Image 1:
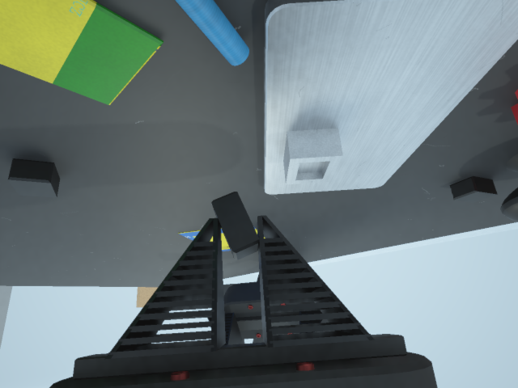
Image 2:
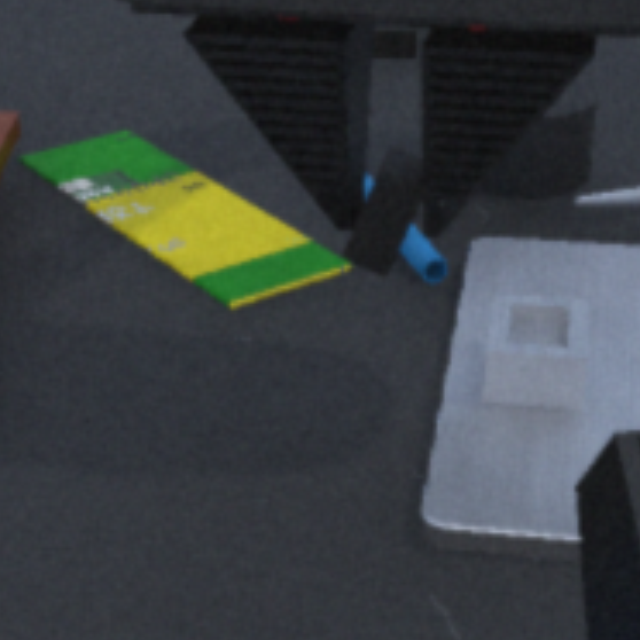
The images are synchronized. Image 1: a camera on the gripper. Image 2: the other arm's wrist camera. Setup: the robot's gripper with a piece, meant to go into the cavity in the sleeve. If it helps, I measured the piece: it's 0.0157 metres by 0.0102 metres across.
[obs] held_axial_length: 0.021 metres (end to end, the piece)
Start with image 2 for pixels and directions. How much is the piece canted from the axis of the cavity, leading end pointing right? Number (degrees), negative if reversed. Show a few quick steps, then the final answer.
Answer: Leading end at (369, 254)
20 mm back along its center line: (406, 172)
If it were straight, that would be at (370, 164)
The difference has a component of 35.9 px right
At about 5.0 px/mm, that's 35.9 / 5.0 = 7.2 mm
Its rear end leans asin(7.2 / 20) = 21° that way, so its leading end points left
Answer: -21

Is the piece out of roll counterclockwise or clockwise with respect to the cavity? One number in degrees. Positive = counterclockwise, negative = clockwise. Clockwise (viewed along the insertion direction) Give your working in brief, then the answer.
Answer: Across its leading end, its midline runs from (350, 246) to (387, 262)
Matched to the cavity, that would run from (350, 246) to (387, 261)
So it's rolled about 2° clockwise
Answer: -2

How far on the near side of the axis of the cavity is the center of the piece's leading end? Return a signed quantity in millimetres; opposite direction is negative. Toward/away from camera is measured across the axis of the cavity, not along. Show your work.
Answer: Image 2: leading end at (369, 254), cavity at (539, 324)
Image 1: leading end at (225, 202), cavity at (311, 171)
Let g be the gap along the axis, d the offset away from image 2's camera, and s the offset to the right in image 2
s ≈ -35.2 mm
In image 2 it looks 12.2 mm out along the axis: 0.88 g + 0.47 d + 0.03 s = 12.2
In image 1 it looks 7.2 mm out along the axis: 0.92 g - 0.39 d + 0.05 s = 7.2
Solving: g = 12.1 mm, d = 5.6 mm
Answer: -5.6
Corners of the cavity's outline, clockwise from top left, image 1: (299, 163), (330, 161), (322, 178), (295, 180)
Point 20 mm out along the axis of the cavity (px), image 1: (318, 218)
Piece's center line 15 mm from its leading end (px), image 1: (240, 236)
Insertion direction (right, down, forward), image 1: [-0.06, -0.94, 0.35]
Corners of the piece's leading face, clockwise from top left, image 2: (356, 232), (393, 248), (382, 276), (344, 259)
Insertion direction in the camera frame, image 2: [0.02, 0.88, 0.48]
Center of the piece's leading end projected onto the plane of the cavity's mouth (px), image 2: (368, 305)
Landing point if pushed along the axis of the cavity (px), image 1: (224, 173)

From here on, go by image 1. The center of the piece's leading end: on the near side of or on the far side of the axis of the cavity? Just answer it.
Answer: Near side
